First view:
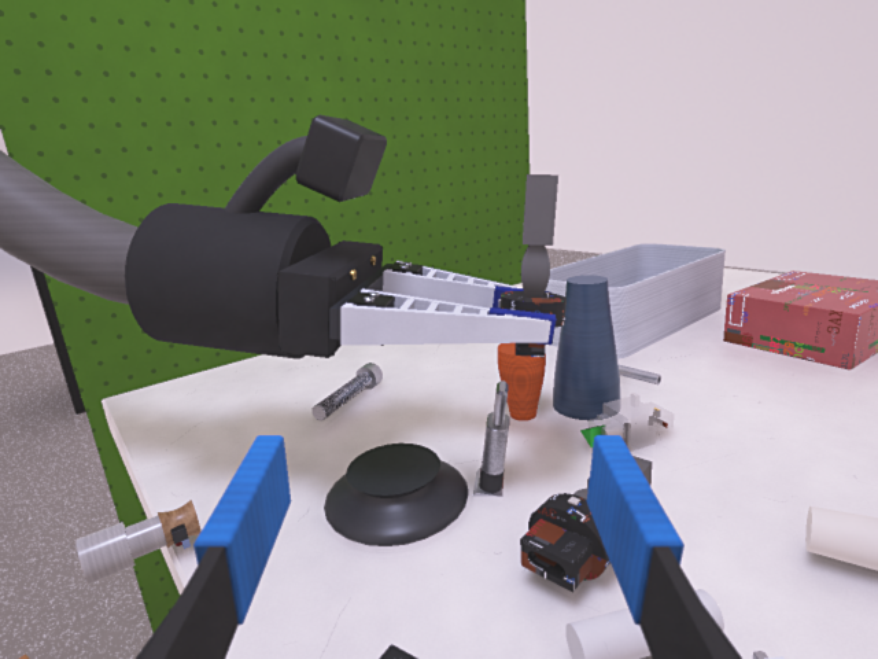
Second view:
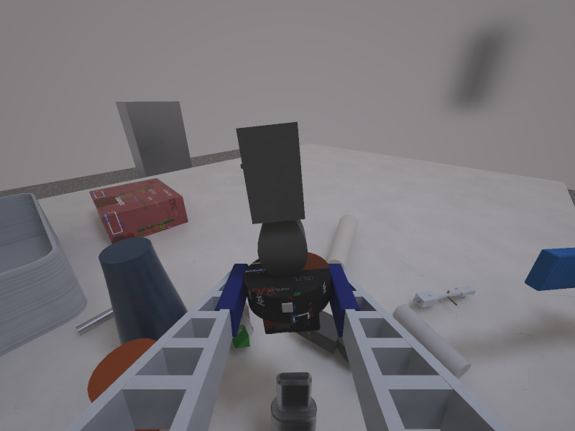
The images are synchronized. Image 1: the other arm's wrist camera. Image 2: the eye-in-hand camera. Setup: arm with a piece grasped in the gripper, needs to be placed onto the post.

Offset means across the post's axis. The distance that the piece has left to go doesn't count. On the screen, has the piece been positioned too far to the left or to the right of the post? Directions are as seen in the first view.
It has been positioned too far to the right.
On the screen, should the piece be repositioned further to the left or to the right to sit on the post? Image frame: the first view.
It should be repositioned further to the left.
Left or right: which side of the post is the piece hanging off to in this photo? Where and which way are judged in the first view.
right
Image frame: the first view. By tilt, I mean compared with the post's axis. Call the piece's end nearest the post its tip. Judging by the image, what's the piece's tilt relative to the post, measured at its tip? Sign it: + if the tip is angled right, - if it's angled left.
3°
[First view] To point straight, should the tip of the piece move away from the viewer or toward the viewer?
away
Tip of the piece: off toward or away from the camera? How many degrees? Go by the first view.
Toward, 6°
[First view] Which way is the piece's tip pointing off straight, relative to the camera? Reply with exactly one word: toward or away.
toward
